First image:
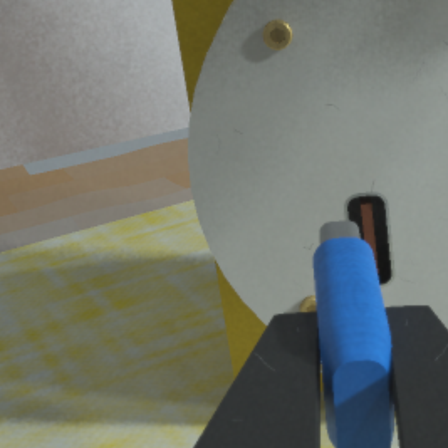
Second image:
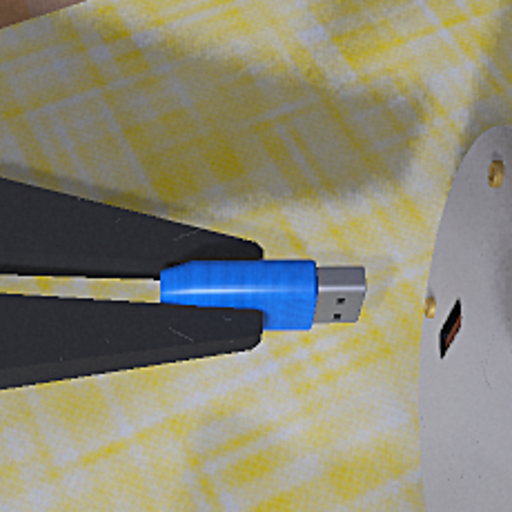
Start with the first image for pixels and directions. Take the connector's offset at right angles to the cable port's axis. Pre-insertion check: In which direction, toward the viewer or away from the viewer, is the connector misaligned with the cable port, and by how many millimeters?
Toward the viewer, 3.2 mm

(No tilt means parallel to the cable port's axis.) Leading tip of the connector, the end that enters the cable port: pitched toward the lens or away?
Toward the lens

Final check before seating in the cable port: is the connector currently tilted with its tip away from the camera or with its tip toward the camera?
It is tilted with its tip 3° toward the camera.

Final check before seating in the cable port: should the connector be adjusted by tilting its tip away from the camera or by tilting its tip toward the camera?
It should be adjusted by tilting its tip 3° away from the camera.

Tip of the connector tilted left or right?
Left

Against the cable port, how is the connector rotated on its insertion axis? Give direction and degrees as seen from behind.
Clockwise 3°

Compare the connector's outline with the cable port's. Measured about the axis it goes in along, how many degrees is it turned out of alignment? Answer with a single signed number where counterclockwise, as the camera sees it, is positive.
-3 degrees

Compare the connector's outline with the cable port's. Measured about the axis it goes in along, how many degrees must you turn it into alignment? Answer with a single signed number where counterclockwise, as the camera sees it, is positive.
+3 degrees

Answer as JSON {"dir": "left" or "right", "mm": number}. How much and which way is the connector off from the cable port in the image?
{"dir": "left", "mm": 4.7}
